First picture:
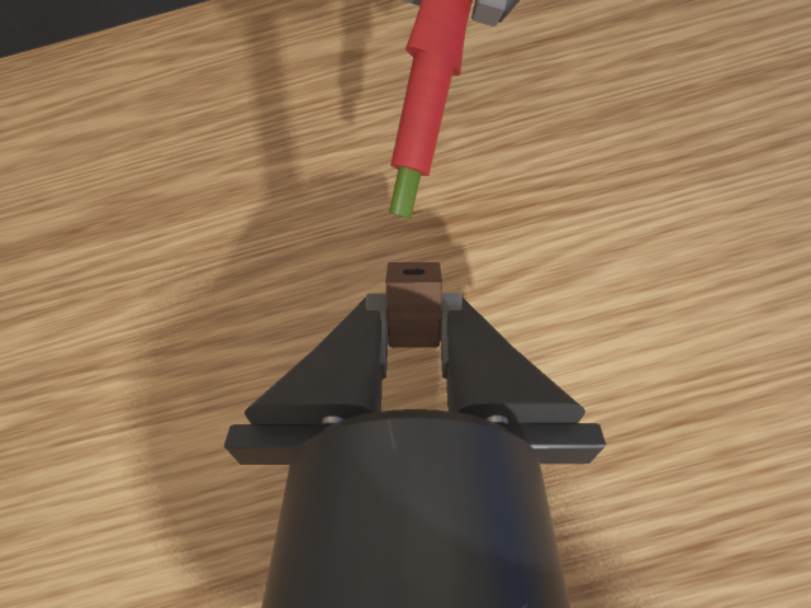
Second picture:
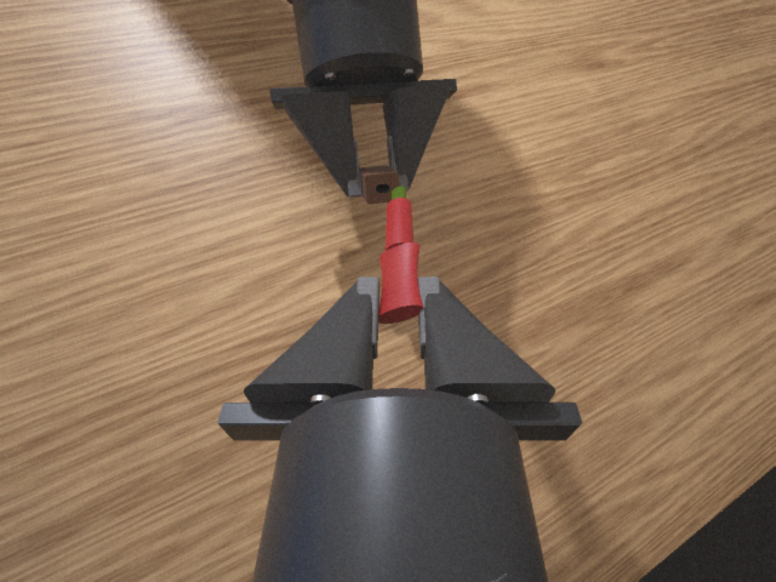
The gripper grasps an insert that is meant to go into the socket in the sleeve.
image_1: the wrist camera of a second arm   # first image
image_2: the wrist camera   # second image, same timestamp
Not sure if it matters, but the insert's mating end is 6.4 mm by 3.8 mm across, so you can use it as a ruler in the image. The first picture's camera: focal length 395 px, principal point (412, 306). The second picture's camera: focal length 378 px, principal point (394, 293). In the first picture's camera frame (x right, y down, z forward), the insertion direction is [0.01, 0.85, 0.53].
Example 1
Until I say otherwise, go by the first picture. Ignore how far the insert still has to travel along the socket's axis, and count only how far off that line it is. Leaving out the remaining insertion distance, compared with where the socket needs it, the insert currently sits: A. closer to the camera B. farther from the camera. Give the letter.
A
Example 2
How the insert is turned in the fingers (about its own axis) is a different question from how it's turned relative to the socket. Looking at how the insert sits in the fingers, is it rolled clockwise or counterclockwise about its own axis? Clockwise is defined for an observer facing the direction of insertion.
Counterclockwise
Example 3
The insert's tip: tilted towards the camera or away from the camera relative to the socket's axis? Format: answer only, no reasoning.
Towards
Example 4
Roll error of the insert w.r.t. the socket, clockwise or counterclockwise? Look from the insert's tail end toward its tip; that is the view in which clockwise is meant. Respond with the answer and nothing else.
Counterclockwise
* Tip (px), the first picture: (400, 215)
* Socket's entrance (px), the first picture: (413, 271)
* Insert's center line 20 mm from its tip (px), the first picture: (417, 137)
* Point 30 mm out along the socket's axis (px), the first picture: (413, 165)
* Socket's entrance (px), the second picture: (382, 188)
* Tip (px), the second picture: (399, 190)
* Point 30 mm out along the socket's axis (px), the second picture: (397, 203)
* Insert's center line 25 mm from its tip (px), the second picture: (399, 228)
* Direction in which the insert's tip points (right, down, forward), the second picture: [0.00, -0.76, 0.65]
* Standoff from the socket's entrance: 18 mm
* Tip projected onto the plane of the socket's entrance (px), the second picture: (390, 182)
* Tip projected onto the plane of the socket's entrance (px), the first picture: (401, 275)
